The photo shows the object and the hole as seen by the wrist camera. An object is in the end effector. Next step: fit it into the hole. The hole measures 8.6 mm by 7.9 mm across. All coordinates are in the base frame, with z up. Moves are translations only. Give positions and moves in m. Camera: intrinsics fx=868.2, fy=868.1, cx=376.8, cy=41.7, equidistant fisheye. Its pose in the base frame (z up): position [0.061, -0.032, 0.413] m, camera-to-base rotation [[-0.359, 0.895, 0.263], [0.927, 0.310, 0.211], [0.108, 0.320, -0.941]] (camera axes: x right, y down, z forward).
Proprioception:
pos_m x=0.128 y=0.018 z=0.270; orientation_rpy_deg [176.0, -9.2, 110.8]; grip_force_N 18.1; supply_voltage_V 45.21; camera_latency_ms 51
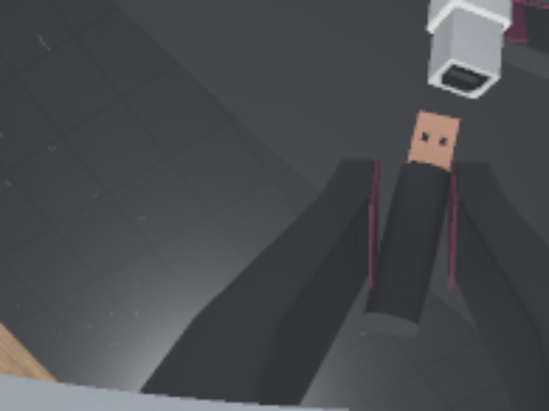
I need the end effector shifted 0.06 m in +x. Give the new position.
x=0.188 y=0.018 z=0.270
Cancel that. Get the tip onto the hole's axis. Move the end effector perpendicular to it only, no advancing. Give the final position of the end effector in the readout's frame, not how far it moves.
x=0.127 y=0.022 z=0.271
